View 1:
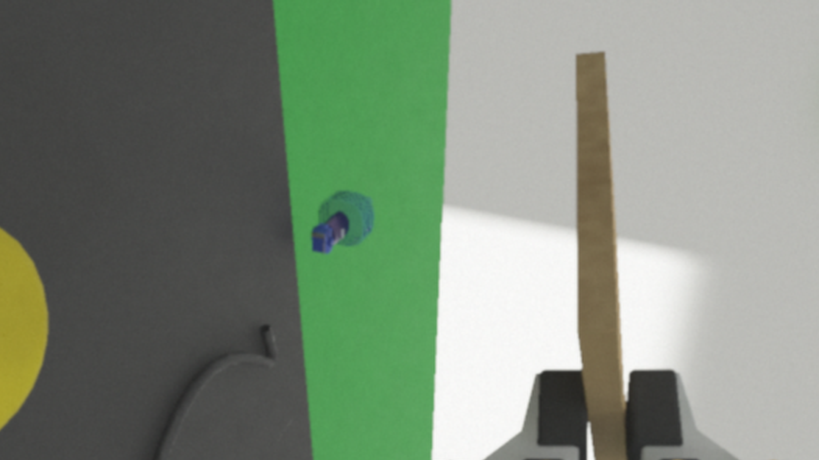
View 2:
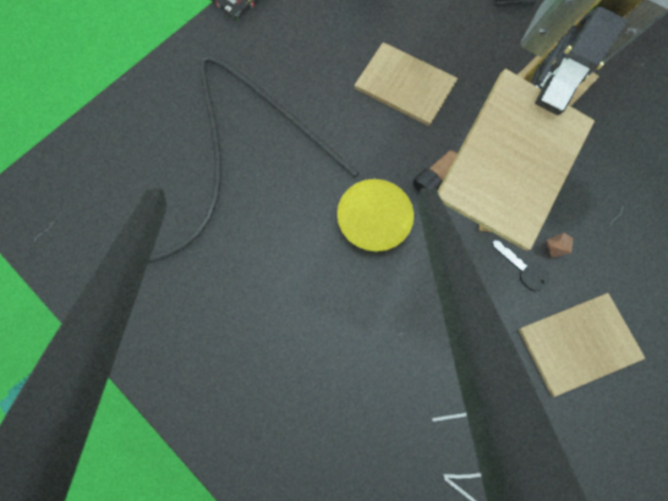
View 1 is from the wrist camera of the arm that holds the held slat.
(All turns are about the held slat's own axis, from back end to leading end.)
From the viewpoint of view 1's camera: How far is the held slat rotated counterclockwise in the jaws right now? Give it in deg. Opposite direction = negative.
+5.4
